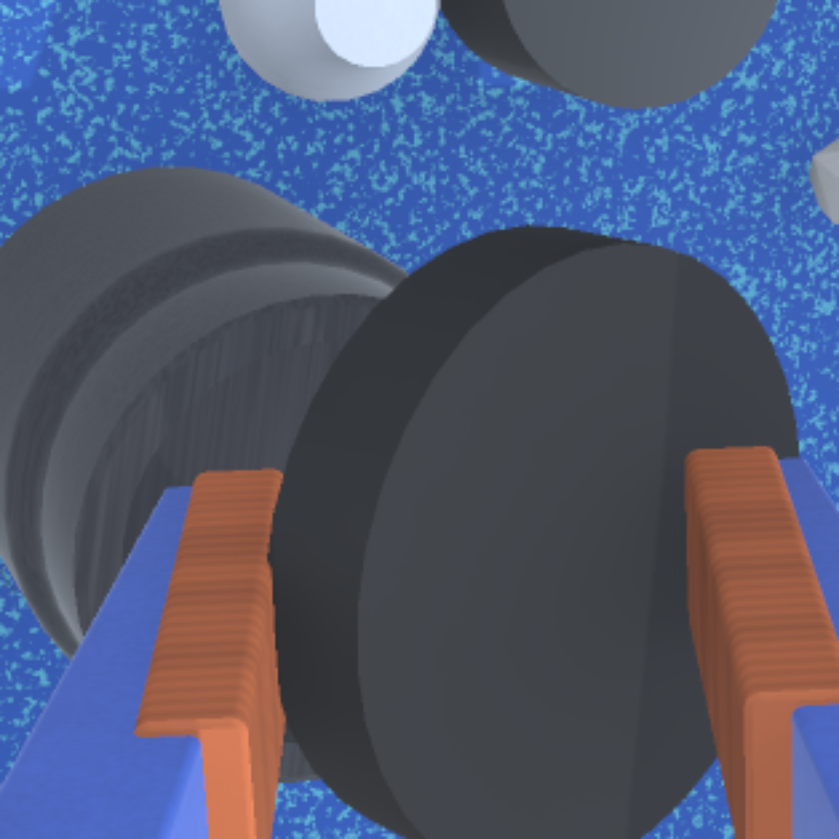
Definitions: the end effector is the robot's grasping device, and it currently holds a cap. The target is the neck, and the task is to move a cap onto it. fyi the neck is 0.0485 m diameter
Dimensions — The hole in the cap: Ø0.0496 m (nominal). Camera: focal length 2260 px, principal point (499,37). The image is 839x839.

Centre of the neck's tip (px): (325,543)
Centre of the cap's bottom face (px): (504,527)
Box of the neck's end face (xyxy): [86, 307, 545, 775]
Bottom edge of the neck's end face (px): (327,773)
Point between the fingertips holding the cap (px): (488,546)
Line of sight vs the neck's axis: 26 deg
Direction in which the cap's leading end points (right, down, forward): [-0.69, -0.08, 0.72]
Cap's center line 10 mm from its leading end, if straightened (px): (549,563)
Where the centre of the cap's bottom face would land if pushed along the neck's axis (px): (422,462)

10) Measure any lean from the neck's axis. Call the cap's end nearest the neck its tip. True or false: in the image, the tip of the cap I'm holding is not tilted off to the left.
False

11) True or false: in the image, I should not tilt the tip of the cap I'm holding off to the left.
True

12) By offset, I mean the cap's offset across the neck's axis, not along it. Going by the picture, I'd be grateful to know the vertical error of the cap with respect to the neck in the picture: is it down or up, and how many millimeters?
Up, 6.8 mm

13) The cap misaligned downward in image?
No
